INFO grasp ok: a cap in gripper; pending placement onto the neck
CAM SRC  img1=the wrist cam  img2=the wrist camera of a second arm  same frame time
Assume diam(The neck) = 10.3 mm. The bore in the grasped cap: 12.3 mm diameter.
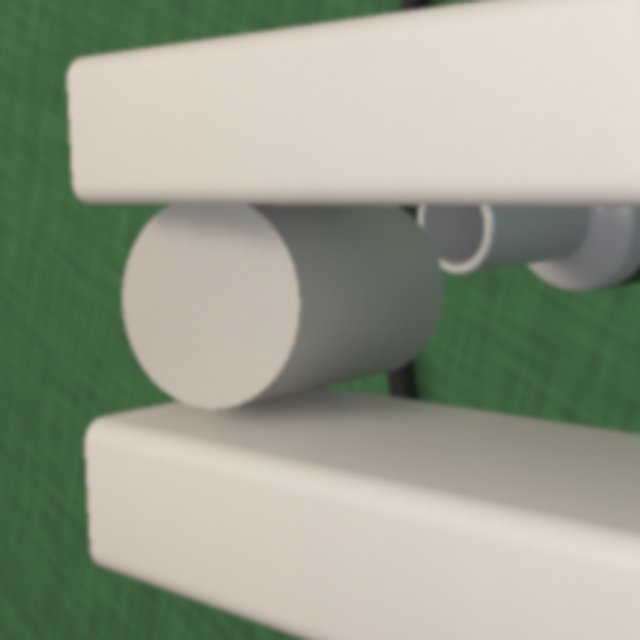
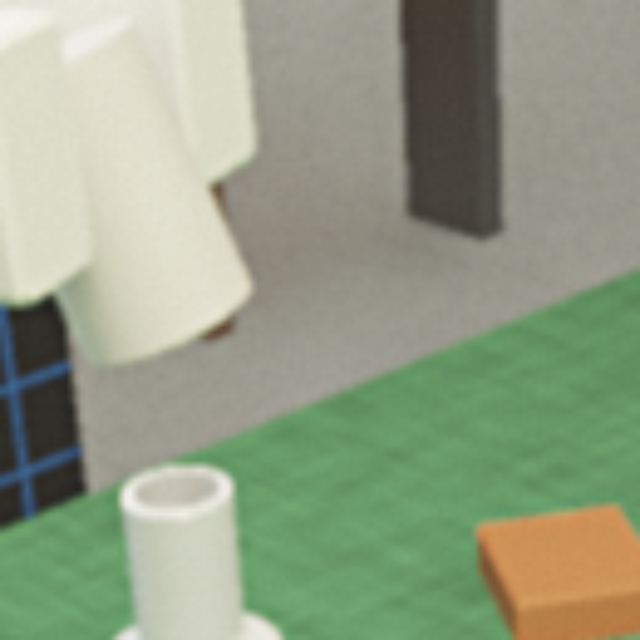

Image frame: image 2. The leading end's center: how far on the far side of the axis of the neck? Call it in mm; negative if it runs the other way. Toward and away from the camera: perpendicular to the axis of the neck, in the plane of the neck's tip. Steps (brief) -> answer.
Image 2: leading end at (170, 326), neck at (176, 490)
Image 1: leading end at (363, 285), neck at (453, 222)
Let g be the gap along the axis, d the offset away from image 2's camera, and s the offset to the right in image 2
s ≈ 1.0 mm
In image 2 it looks 15.0 mm out along the axis: 0.9 g + 0.43 d = 15.0
In image 1 it looks 4.8 mm across the axis (down is positive): 0.88 d + 0.47 s = 4.8
Solving: g = 14.3 mm, d = 4.9 mm
Answer: +4.9

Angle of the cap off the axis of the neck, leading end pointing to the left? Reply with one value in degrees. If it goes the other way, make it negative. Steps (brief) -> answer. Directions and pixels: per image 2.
Leading end at (170, 326)
20 mm back along its center line: (77, 124)
If it were straight, that would be at (148, 111)
The difference has a component of 73.2 px to the left
At about 11.3 px/mm, that's 73.2 / 11.3 = 6.5 mm
Its rear end leans asin(6.5 / 20) = 19° that way, so its leading end points to the right
Answer: -19

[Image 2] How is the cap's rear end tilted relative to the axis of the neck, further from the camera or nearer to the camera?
further
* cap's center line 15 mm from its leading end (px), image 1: (281, 293)
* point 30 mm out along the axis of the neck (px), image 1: (213, 250)
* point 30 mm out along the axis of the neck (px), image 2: (144, 178)
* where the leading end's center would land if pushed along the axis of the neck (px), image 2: (184, 467)
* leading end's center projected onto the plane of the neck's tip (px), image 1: (469, 269)

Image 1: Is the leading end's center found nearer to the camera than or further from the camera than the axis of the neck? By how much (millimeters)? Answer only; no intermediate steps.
1.3 mm nearer

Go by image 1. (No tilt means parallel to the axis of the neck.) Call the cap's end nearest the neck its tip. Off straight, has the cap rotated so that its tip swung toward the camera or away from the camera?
Away from the camera
